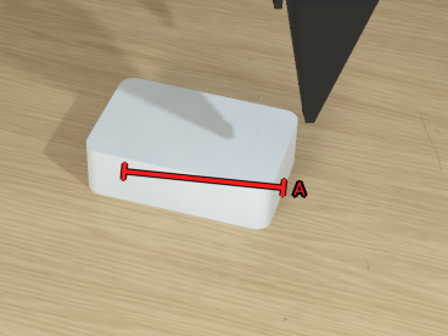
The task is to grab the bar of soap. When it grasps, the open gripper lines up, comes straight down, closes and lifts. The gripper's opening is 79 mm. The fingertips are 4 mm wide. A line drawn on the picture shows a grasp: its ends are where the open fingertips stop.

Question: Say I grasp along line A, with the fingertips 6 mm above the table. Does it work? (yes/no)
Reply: no
